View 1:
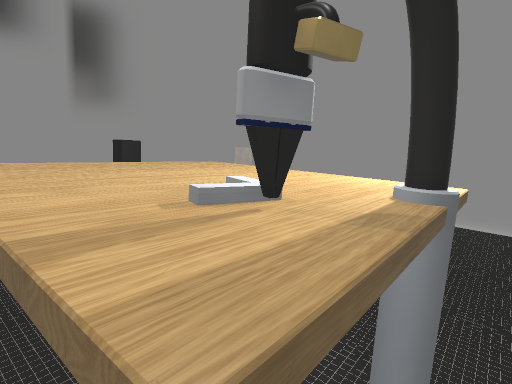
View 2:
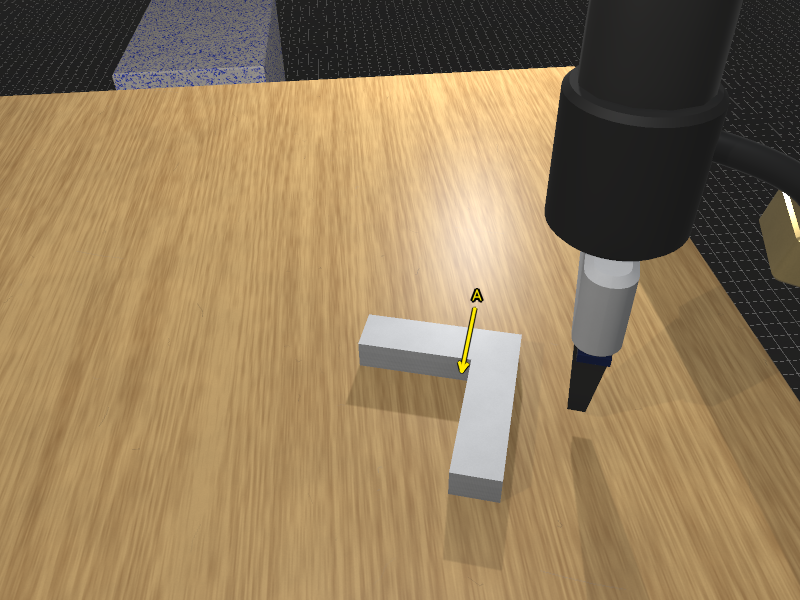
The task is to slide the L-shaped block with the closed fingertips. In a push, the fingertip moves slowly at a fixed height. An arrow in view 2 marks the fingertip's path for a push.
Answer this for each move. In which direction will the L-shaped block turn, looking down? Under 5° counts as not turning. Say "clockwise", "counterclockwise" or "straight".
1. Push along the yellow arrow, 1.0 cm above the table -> straight
